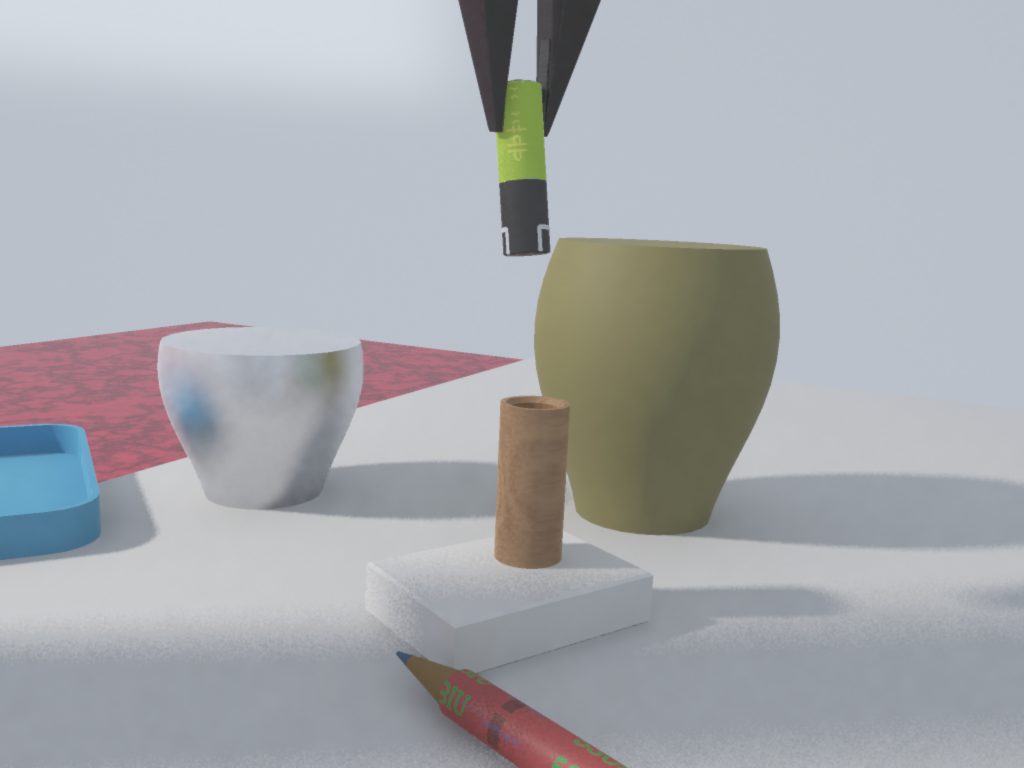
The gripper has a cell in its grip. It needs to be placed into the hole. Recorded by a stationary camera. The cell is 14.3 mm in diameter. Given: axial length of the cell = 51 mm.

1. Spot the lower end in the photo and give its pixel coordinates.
(527, 254)
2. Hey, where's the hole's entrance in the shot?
(535, 402)
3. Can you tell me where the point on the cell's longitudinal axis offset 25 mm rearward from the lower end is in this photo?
(522, 170)
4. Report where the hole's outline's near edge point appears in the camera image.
(535, 407)
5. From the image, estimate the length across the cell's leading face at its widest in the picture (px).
47
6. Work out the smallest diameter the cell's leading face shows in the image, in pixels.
3
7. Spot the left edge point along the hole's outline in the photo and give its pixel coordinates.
(511, 401)
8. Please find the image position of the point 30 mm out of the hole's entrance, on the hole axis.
(539, 306)
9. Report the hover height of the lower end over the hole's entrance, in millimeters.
46
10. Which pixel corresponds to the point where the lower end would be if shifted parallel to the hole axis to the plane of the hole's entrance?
(520, 403)
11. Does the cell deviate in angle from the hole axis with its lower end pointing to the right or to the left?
Right
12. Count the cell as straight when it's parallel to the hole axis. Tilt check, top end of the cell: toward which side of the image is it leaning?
Left
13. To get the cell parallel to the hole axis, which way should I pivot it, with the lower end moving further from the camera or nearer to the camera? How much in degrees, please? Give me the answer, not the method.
7° further
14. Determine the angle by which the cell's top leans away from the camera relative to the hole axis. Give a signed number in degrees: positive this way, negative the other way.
7
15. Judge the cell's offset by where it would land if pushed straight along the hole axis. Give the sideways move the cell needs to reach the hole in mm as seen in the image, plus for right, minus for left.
+5 mm
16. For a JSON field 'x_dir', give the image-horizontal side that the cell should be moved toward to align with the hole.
right
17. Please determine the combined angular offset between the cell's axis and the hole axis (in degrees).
9
